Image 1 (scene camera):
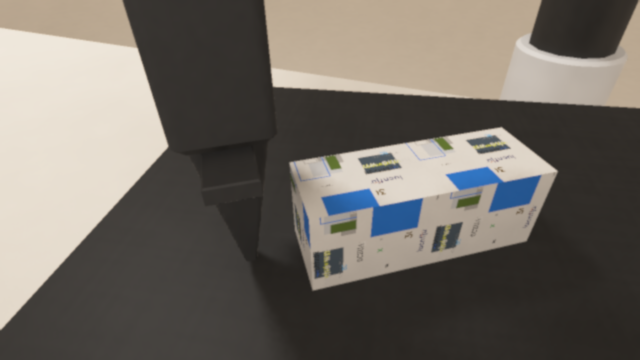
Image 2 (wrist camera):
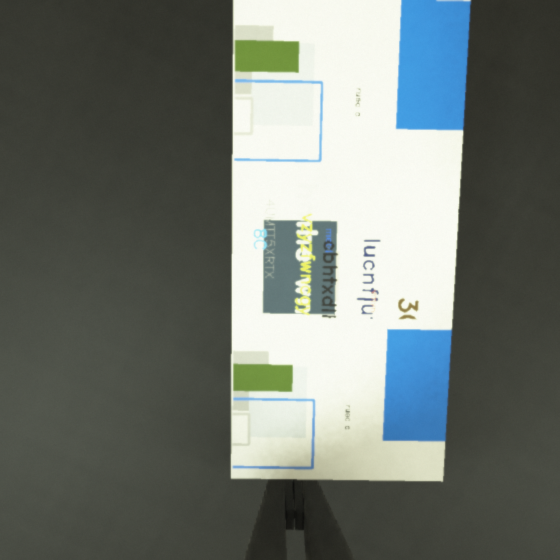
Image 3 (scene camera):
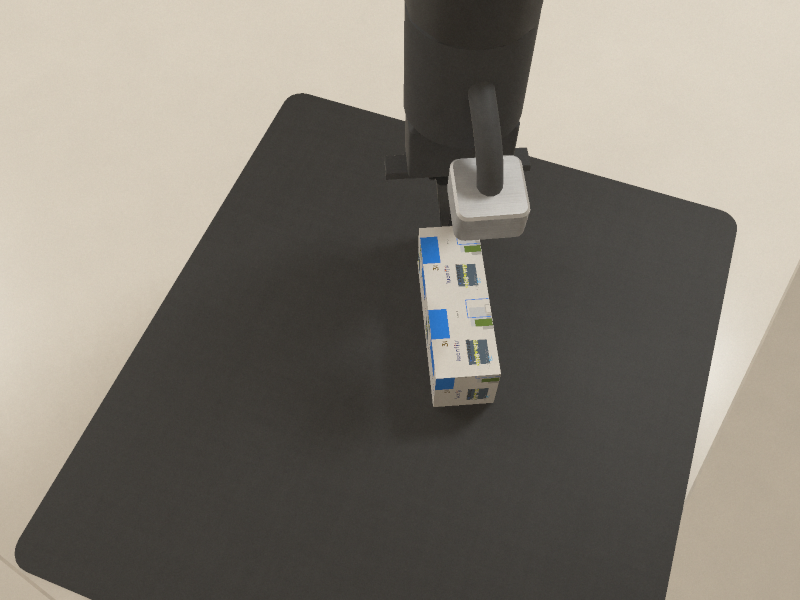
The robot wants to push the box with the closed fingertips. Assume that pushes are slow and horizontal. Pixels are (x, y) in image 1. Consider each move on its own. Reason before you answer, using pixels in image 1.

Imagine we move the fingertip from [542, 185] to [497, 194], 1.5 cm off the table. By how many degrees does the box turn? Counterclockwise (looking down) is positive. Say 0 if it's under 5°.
Center of mass: [413, 203]
Looking along the push, its line passes 0.1 cm right of the center of mass.
That leaves almost no lever to turn it.
Answer: 0

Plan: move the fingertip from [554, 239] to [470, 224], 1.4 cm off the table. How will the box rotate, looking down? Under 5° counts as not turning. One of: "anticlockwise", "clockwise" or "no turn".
Center of mass: [413, 203]
The line of the push goes through the center of mass.
The fingertip meets that side 59° from head-on, so it slides along it, and the force ends up right of the center of mass.
That turns it counterclockwise.
Answer: anticlockwise
